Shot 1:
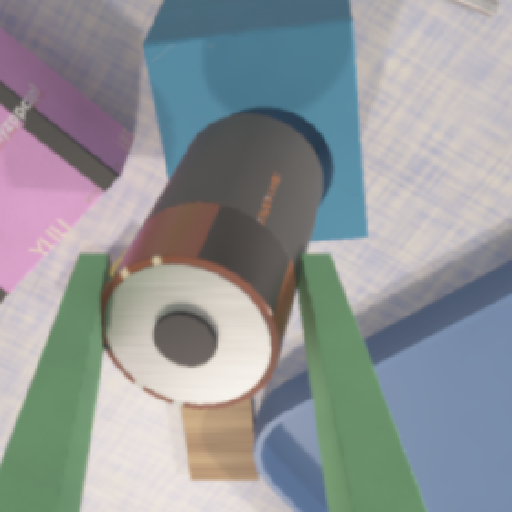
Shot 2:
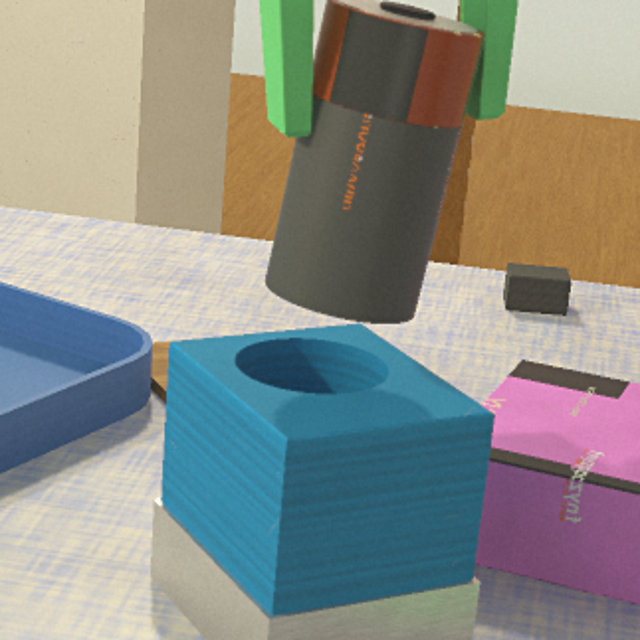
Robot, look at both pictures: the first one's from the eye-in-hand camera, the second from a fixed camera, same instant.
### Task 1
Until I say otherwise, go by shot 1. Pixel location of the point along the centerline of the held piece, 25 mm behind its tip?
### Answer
x=229, y=233
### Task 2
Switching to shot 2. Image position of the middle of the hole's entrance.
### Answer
x=312, y=365
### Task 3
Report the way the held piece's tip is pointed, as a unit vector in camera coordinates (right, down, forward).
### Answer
[-0.21, 0.91, 0.35]
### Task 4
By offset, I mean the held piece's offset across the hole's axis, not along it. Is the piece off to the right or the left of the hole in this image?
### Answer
The right
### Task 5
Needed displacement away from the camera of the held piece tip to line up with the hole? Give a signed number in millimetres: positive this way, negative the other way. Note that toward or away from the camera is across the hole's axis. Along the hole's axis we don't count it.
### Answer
5
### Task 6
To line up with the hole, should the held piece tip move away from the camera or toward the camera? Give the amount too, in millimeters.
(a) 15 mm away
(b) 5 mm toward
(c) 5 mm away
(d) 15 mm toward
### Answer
c
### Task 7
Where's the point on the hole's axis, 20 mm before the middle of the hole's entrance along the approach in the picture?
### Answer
x=319, y=278
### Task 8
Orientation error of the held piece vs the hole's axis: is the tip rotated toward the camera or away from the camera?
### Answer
toward
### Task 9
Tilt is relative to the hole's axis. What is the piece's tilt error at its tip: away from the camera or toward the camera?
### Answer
The tip is off by 4° toward the camera.
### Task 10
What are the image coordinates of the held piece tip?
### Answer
x=339, y=299
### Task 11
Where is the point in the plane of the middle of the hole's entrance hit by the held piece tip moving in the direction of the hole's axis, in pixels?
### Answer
x=332, y=374
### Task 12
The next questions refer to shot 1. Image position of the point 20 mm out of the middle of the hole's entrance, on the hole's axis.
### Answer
x=262, y=208
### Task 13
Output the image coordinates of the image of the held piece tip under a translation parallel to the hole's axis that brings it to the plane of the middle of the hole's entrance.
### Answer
x=255, y=147
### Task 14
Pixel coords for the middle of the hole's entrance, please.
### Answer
x=264, y=170
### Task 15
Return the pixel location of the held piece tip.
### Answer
x=252, y=178
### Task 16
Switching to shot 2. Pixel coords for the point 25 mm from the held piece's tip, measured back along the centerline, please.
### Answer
x=366, y=186
